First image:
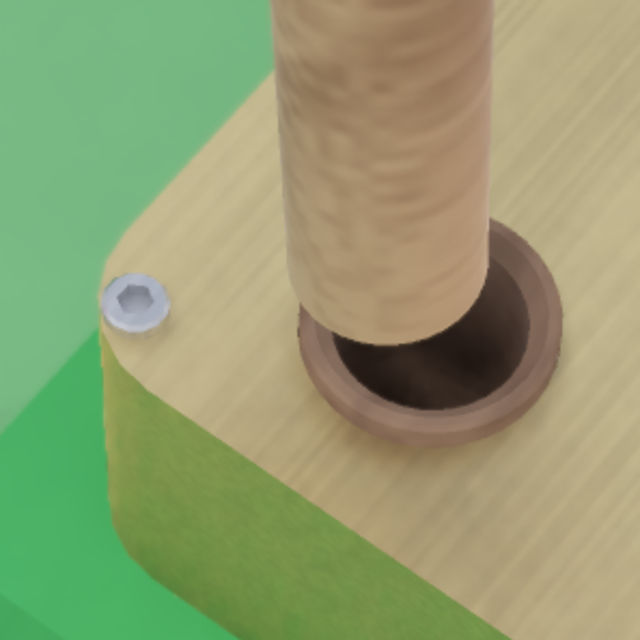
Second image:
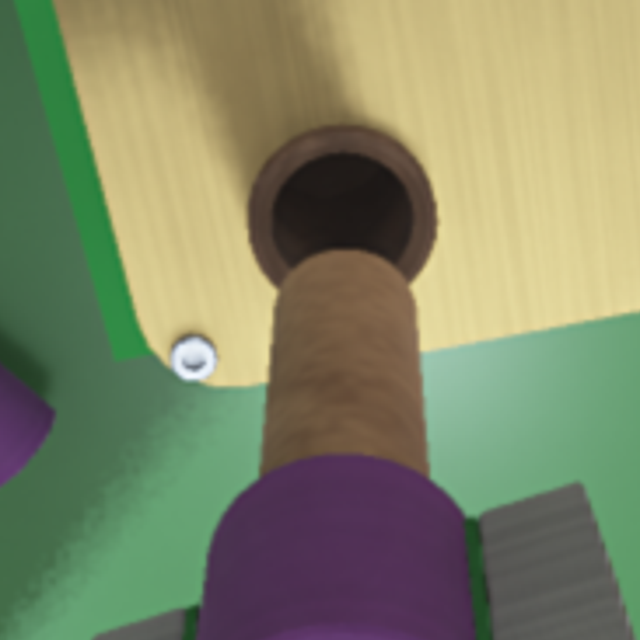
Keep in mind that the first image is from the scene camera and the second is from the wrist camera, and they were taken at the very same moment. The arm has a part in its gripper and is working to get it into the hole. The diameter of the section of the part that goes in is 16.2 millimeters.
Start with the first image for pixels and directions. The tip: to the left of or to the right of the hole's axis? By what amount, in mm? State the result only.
left, 4 mm

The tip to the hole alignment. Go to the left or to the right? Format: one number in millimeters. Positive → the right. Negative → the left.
+4

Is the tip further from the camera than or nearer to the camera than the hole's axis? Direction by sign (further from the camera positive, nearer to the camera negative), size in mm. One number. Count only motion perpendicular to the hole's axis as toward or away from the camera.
-4

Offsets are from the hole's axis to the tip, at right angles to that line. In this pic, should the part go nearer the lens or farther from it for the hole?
Farther

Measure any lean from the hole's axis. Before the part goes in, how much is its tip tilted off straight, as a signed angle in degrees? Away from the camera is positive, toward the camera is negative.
-2°

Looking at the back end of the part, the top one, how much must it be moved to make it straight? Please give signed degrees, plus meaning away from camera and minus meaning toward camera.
-2°

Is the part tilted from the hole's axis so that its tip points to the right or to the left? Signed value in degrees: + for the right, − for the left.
+4

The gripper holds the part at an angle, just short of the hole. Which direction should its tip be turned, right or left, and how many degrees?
Left, 4 degrees
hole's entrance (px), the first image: (431, 313)
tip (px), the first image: (387, 259)
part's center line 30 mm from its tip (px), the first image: (382, 33)
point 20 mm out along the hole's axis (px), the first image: (446, 187)
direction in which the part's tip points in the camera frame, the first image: [0.04, 0.45, 0.89]
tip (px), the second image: (345, 317)
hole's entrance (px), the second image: (343, 226)
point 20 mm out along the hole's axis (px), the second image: (355, 294)
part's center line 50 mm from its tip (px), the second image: (344, 557)
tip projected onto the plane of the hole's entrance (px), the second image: (337, 269)
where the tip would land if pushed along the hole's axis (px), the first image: (379, 345)

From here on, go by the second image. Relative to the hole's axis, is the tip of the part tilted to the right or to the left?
right
